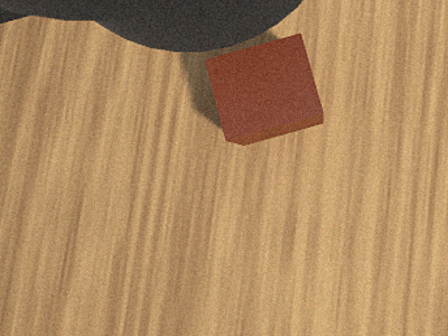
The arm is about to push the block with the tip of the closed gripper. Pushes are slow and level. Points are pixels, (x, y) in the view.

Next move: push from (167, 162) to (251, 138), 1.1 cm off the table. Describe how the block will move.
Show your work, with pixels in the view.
In the view, it goes mostly right.
The center of mass is at (270, 94).
The push's line passes below the center of mass.
Pushing right, below the center of mass, turns it counterclockwise.
Answer: It slides, and turns counterclockwise by about 15° (seen from above).
